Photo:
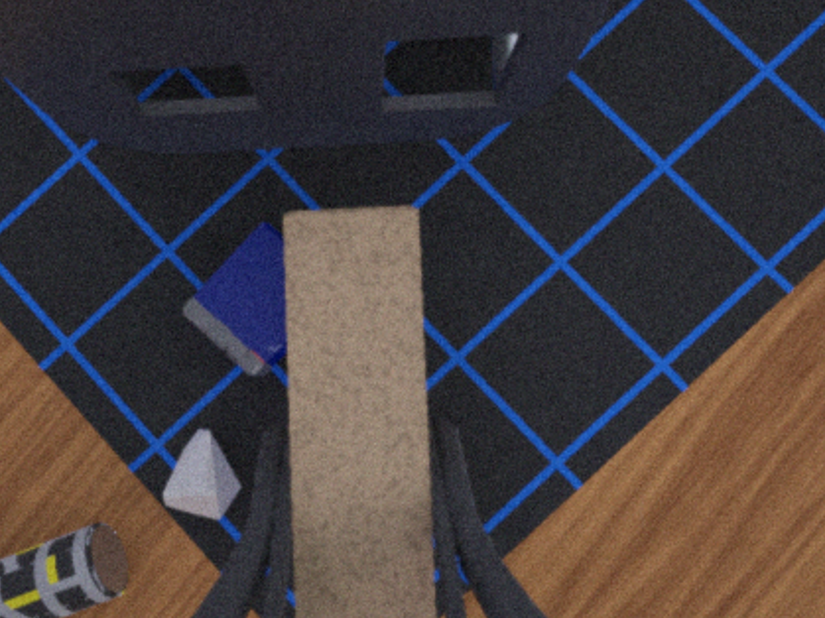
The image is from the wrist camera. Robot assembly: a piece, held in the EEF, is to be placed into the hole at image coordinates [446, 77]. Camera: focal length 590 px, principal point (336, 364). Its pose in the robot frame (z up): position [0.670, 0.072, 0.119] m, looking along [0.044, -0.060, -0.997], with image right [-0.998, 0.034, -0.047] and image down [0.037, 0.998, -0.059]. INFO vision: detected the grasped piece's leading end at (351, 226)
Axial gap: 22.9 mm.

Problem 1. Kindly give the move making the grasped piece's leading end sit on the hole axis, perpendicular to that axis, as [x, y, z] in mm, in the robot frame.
[-15.5, 0.0, -0.4]

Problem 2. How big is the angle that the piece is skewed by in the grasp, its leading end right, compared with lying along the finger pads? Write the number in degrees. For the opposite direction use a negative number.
0

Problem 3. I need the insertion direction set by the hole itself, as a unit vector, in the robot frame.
[0.00, -1.00, 0.00]

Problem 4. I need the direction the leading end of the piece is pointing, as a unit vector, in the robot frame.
[0.00, -1.00, 0.00]

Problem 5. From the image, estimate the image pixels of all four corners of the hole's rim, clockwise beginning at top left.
(386, 43), (526, 35), (495, 104), (382, 111)

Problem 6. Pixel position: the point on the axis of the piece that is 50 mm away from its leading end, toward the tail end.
(363, 557)

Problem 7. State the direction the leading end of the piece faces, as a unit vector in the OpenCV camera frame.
[-0.03, -1.00, 0.06]

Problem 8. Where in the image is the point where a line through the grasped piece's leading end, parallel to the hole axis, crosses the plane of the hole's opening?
(346, 81)
